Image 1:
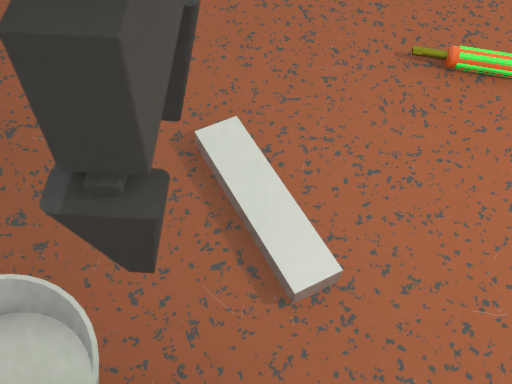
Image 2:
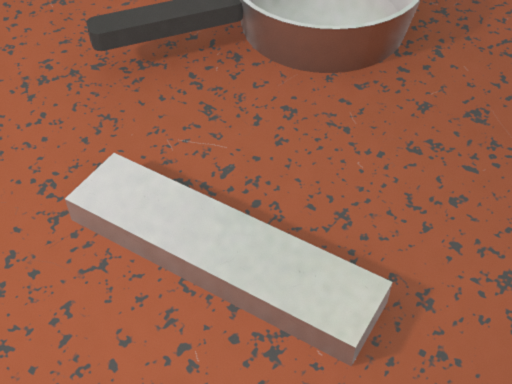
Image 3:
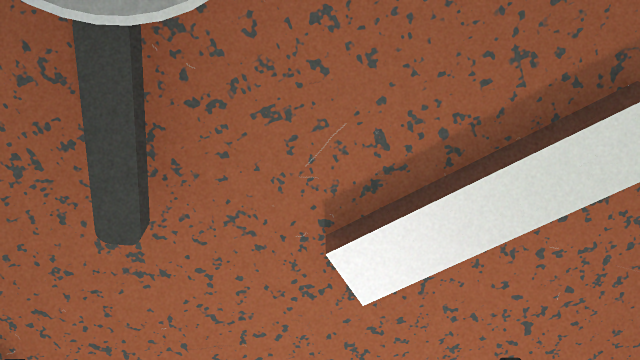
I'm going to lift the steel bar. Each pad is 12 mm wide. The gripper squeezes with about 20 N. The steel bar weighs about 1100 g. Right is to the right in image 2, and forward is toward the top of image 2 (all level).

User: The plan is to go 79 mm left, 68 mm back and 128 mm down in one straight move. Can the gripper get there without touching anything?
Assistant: Yes.
